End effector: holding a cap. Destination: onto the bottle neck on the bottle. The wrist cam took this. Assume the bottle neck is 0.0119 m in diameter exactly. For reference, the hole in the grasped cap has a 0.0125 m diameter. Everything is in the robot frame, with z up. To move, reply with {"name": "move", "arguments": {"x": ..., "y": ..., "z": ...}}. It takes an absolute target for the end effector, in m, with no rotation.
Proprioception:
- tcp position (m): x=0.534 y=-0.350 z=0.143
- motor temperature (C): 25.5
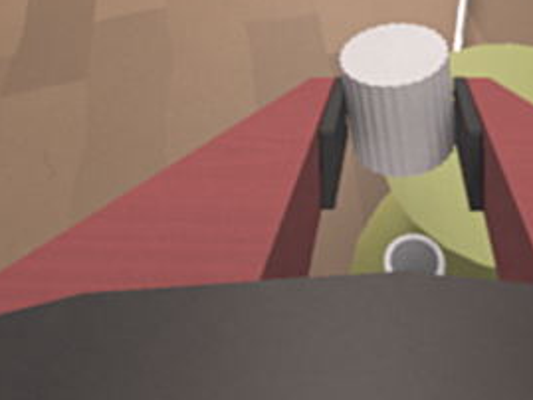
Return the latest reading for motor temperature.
25.5 C
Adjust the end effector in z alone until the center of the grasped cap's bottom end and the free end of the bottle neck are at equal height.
{"name": "move", "arguments": {"x": 0.534, "y": -0.350, "z": 0.109}}
